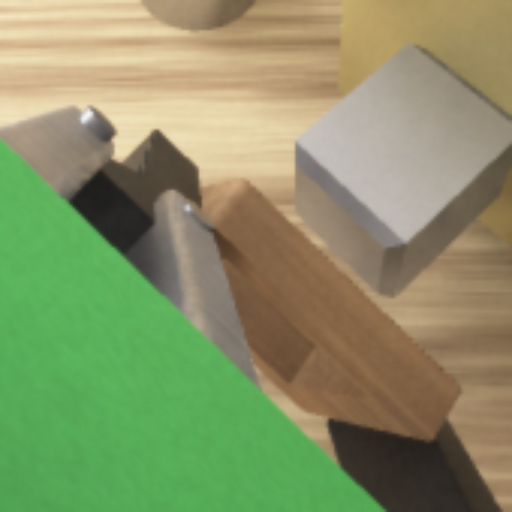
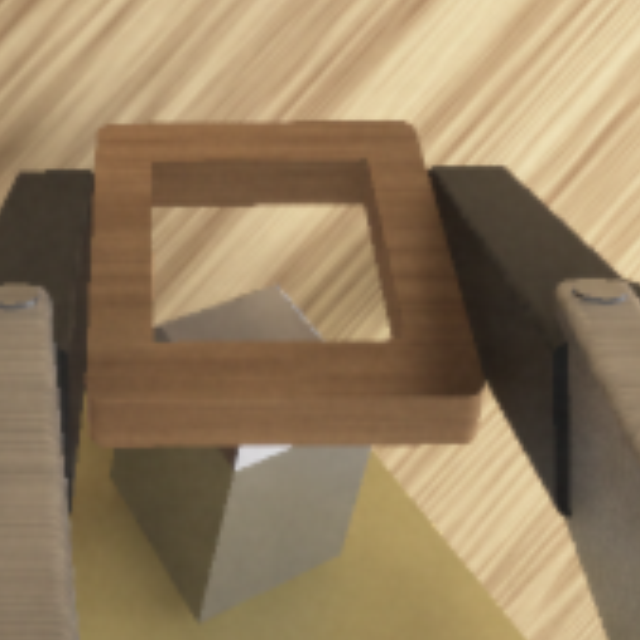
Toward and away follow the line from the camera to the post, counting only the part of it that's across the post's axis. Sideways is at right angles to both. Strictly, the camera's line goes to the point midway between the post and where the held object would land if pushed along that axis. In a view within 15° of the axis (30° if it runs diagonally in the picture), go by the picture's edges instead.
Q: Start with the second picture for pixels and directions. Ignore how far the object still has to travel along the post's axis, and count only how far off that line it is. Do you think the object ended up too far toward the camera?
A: Yes
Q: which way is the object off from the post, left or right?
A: left
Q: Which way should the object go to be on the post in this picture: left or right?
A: right
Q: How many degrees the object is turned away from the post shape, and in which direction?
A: 30° clockwise
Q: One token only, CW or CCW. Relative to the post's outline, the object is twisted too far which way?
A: CW
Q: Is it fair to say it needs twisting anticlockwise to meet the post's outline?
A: Yes
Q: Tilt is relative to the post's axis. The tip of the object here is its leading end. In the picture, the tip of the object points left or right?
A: right
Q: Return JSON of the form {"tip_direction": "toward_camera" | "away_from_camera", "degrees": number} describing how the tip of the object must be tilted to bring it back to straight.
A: {"tip_direction": "toward_camera", "degrees": 7}
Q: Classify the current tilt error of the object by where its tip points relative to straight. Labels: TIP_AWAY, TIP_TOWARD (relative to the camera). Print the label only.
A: TIP_AWAY
